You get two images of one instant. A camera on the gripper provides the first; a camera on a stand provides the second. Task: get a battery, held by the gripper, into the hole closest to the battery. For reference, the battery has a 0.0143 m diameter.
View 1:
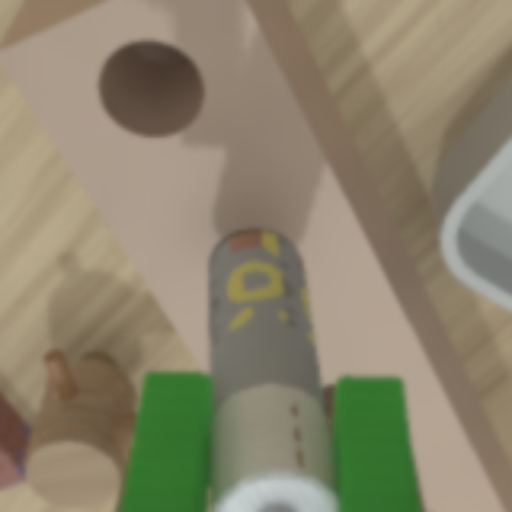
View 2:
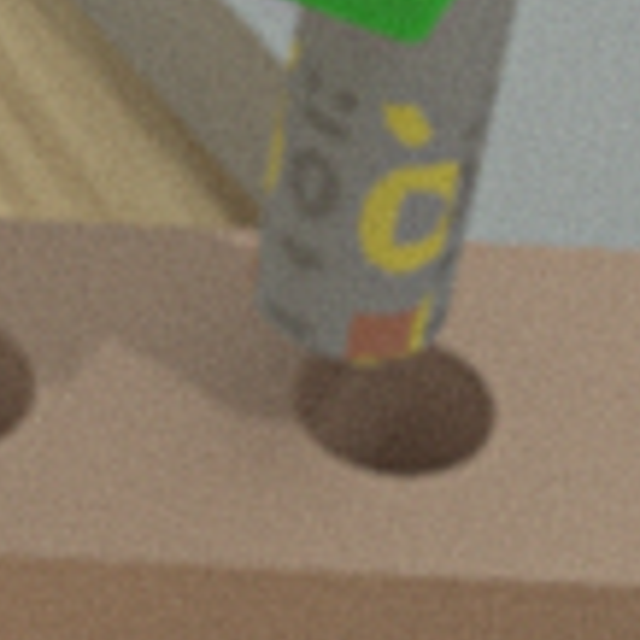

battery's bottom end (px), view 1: (256, 271)
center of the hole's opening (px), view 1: (256, 269)
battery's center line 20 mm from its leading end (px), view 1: (263, 354)
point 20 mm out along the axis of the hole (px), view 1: (252, 348)
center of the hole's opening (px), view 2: (394, 403)
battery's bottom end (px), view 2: (348, 299)
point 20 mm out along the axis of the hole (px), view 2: (436, 195)
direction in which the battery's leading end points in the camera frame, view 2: [-0.07, 0.68, 0.73]
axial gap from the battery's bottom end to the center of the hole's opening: 7.8 mm
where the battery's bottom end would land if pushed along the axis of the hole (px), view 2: (333, 378)
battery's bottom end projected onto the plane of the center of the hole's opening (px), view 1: (257, 243)

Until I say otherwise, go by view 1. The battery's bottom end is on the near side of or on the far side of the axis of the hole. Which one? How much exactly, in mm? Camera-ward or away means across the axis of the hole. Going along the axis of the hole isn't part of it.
4.9 mm to the near side

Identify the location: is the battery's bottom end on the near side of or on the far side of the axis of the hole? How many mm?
4.9 mm to the near side

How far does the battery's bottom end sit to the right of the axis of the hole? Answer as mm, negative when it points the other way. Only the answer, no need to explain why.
0.0

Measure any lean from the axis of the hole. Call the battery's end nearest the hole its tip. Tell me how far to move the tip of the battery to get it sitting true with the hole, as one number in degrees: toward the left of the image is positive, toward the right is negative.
-4°

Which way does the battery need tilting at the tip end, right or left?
Right

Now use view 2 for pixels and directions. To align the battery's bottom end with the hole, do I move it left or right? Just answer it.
right

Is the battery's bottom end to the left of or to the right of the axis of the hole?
left
